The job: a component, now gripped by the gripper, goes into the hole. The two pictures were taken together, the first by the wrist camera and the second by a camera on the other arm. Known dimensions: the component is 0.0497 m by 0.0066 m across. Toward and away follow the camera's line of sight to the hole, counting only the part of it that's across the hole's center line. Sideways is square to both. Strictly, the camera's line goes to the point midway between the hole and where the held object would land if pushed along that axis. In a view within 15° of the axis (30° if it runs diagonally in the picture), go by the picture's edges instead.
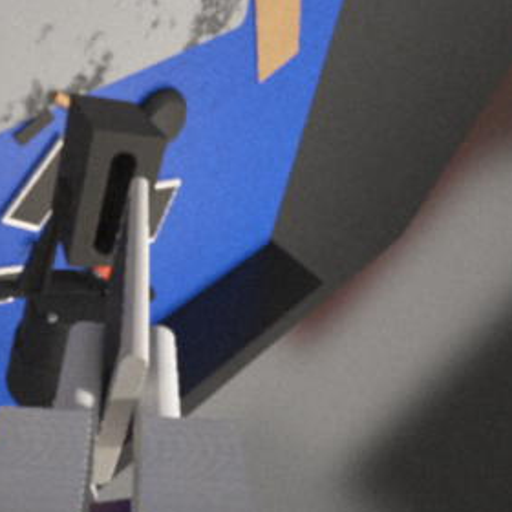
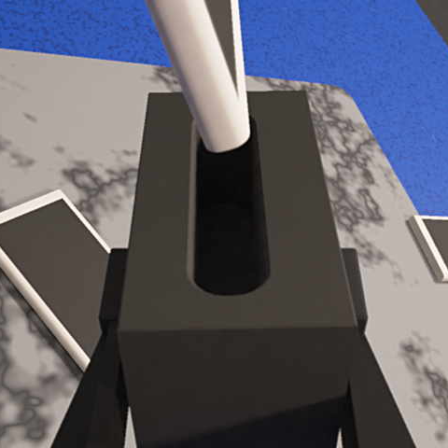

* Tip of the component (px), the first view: (127, 228)
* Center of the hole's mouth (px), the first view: (113, 206)
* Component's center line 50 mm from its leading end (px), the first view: (122, 303)
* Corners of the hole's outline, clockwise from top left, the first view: (112, 151), (138, 154), (114, 255), (90, 254)
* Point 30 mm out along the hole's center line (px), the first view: (130, 239)
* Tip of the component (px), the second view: (223, 60)
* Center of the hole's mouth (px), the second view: (226, 187)
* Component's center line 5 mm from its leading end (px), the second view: (213, 33)
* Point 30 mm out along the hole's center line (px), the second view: (224, 32)
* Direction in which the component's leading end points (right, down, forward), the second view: [0.30, 0.67, 0.68]
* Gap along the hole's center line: 24.2 mm
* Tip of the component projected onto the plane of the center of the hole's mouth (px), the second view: (224, 180)
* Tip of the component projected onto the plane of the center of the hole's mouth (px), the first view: (114, 202)

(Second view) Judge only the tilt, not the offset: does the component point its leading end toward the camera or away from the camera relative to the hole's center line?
Away

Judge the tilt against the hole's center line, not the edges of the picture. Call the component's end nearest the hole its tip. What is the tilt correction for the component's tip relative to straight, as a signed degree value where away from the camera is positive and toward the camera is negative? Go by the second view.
-3°

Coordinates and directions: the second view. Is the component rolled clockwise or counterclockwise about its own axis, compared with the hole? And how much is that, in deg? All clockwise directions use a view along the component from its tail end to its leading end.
0°

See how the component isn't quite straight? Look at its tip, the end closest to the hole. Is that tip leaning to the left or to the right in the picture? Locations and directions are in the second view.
Right

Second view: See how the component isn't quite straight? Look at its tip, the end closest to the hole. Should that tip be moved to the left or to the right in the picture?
Left

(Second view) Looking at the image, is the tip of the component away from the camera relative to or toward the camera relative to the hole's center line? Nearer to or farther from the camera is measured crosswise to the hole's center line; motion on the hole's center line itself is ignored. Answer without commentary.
Away

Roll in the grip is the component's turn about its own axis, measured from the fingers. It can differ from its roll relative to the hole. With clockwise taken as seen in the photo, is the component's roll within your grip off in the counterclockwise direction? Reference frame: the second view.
No

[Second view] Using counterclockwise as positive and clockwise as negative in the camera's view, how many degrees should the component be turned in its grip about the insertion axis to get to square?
+10°
